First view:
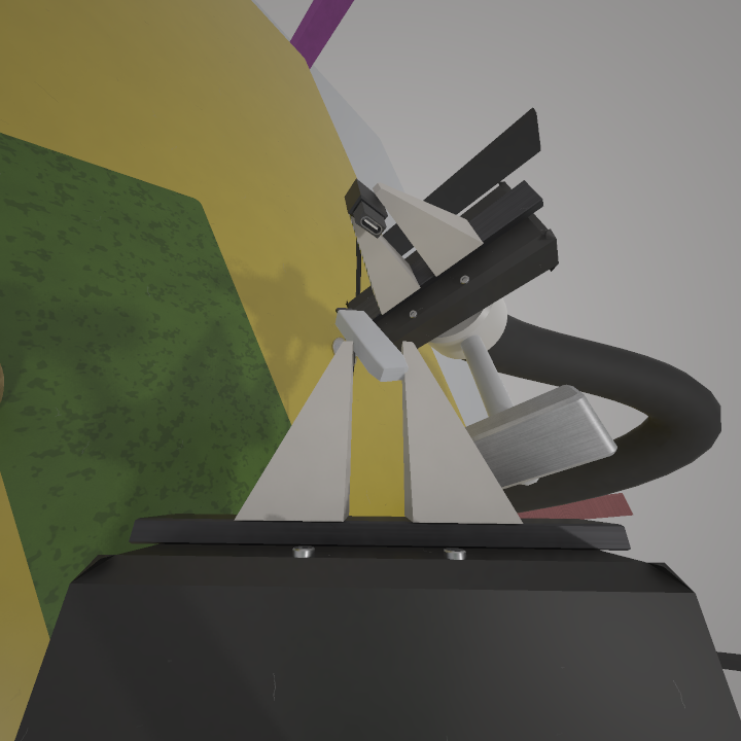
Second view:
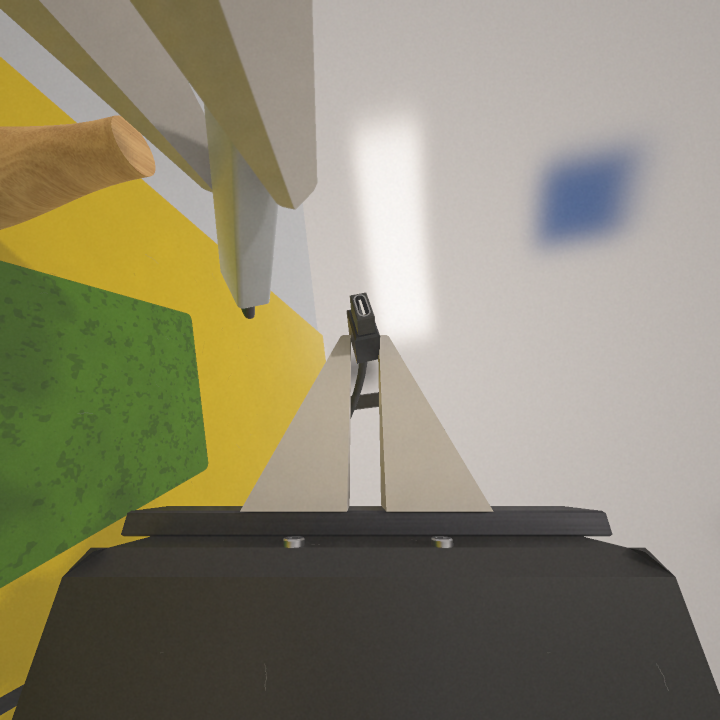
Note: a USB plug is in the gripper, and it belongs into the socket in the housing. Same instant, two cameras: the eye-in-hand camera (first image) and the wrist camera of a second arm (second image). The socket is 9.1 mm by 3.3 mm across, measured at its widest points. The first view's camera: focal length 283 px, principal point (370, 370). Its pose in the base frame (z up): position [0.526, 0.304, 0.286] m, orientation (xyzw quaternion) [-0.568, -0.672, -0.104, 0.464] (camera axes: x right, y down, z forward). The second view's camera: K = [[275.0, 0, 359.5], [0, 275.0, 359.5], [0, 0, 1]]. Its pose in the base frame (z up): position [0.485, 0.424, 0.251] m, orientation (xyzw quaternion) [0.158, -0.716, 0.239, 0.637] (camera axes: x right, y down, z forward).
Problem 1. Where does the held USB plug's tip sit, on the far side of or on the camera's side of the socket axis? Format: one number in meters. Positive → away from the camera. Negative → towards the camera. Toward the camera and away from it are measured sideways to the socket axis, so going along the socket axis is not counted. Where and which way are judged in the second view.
-0.0051

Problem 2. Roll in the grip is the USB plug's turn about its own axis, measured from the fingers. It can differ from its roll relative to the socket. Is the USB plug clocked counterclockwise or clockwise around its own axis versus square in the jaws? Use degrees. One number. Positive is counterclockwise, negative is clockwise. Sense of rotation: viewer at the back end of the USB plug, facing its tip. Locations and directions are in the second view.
-15.8

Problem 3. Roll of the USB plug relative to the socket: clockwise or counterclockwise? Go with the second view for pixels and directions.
Counterclockwise

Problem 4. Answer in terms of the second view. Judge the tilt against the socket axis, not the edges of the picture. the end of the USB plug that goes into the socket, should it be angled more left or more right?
right

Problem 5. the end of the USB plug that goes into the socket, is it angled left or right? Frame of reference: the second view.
left
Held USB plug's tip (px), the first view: (343, 310)
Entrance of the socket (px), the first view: (371, 225)
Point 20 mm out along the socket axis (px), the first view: (380, 255)
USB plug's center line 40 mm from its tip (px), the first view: (384, 361)
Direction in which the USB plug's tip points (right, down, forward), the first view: [-0.42, -0.60, 0.68]
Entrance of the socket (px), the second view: (361, 305)
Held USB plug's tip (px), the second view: (245, 307)
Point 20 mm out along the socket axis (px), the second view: (359, 252)
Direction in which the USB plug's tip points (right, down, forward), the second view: [-0.33, 0.51, 0.79]
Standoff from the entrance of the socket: 0.0149 m
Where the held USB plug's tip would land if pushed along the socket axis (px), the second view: (264, 341)
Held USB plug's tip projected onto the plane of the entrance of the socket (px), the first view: (340, 288)

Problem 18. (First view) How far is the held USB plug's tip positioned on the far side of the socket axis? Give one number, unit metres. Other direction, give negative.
+0.0272

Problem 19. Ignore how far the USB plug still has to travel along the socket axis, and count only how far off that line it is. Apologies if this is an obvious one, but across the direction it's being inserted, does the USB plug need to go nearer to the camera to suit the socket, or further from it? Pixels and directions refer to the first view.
nearer
